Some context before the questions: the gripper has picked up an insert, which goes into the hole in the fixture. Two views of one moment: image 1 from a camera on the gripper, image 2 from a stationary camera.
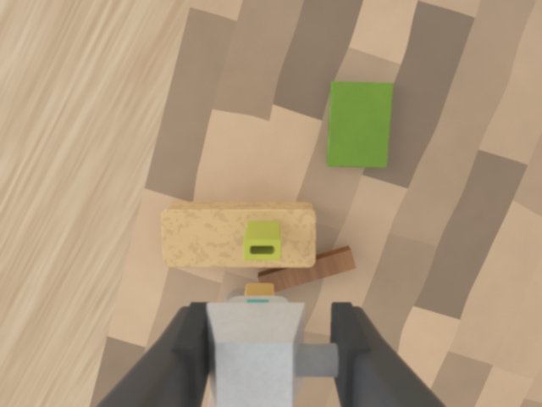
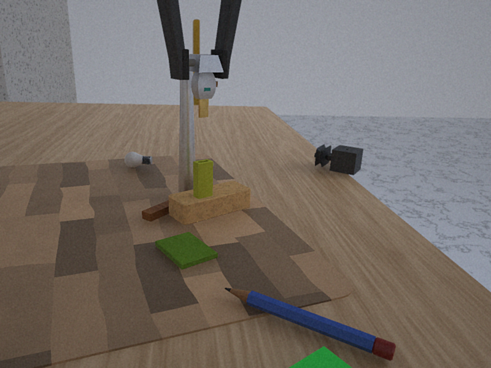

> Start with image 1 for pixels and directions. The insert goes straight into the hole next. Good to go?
Yes. It's lined up and straight, so push it straight in.
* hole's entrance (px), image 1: (262, 250)
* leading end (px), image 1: (259, 286)
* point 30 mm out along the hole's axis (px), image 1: (260, 274)
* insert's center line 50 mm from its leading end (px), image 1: (255, 364)
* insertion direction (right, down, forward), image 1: [0.00, -0.21, 0.98]
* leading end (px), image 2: (203, 117)
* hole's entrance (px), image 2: (203, 161)
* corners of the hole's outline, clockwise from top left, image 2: (197, 161), (206, 159), (209, 160), (199, 162)
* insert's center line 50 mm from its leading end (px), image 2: (203, 60)
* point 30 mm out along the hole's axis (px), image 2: (203, 130)
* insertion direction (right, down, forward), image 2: [-0.04, 0.94, 0.33]
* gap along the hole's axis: 42 mm
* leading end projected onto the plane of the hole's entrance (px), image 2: (203, 161)
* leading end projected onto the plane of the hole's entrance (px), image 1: (262, 250)
